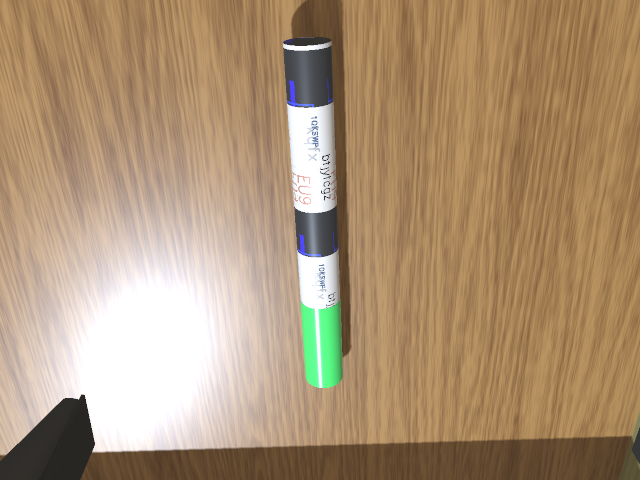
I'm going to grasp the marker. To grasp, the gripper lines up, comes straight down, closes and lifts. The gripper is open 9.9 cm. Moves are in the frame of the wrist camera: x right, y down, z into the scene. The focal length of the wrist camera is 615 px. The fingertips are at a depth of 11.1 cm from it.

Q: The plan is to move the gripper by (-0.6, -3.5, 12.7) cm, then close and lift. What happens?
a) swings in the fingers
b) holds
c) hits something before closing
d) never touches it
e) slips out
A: b

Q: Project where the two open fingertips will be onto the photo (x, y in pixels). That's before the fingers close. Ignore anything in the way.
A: (197, 233) and (453, 236)

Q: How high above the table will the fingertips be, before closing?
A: 0.6 cm
